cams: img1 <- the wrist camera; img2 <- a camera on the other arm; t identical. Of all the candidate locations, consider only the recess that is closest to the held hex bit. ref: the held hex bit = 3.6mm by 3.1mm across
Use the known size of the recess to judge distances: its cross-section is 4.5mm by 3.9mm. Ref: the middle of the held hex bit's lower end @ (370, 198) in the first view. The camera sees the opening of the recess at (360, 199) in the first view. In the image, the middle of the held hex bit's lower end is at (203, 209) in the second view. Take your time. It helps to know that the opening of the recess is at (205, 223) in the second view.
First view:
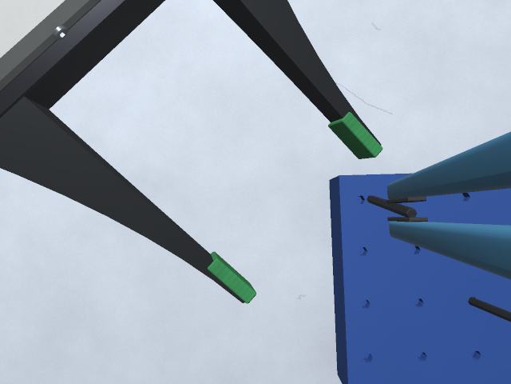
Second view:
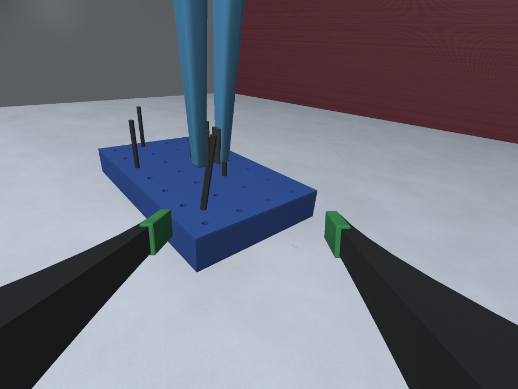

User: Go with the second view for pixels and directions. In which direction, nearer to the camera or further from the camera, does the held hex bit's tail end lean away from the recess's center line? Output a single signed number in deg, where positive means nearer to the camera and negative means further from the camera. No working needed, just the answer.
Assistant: -4.3
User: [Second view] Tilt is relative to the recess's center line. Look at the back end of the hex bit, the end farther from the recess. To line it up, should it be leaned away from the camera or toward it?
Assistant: Toward it
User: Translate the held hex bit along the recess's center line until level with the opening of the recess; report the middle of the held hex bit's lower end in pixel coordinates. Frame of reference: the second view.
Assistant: (203, 221)
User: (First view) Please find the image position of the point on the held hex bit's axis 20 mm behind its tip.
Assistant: (387, 204)
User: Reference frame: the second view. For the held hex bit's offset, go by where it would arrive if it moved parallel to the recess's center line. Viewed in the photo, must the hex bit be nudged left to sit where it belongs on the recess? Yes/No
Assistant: No
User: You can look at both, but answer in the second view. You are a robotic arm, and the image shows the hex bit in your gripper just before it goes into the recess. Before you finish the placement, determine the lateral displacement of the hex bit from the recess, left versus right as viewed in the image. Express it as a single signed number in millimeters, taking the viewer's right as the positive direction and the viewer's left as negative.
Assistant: -1.1 mm
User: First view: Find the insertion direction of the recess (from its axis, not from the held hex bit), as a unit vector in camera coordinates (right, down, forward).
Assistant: [0.01, 0.07, 1.00]
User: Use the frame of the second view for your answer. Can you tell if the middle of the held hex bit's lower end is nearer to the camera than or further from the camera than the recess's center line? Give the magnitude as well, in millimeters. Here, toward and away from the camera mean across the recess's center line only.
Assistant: Further, 1.7 mm
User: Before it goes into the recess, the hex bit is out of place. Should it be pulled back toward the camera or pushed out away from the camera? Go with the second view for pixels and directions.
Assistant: Pulled back
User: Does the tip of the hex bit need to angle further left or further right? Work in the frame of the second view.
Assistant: Further right
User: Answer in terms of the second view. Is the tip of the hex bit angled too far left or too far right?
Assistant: Too far left
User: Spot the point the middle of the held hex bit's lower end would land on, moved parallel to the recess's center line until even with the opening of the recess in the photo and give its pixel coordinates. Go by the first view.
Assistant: (364, 199)
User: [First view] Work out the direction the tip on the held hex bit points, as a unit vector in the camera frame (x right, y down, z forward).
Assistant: [0.01, -0.10, 1.00]
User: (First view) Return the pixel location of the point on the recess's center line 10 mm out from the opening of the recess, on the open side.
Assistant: (367, 198)
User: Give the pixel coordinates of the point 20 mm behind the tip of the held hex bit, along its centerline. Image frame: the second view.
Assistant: (208, 175)
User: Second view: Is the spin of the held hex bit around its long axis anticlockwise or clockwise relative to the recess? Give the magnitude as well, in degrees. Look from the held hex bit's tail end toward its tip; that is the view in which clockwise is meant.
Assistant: Unclear from this view: probably between 8.0 deg clockwise and 24.0 deg anticlockwise. A closer look or another angle would help.
